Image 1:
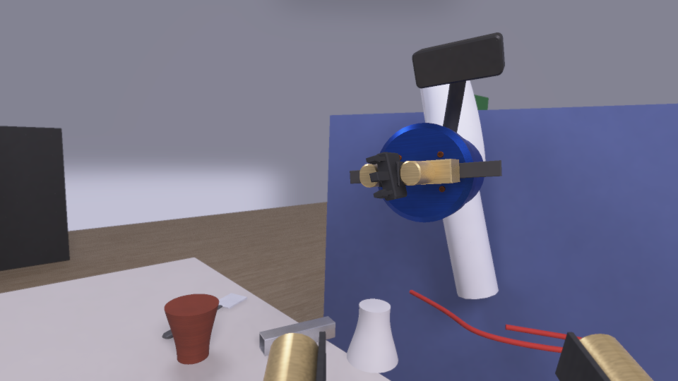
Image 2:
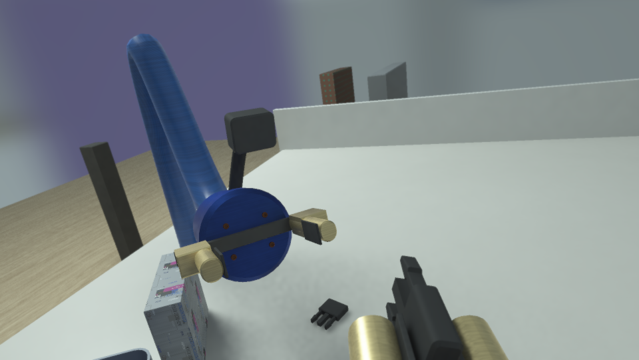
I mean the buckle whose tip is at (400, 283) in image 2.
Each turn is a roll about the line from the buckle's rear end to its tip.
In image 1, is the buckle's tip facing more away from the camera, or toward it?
toward

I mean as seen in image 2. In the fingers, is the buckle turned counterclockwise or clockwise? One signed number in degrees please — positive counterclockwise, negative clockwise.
-9.6
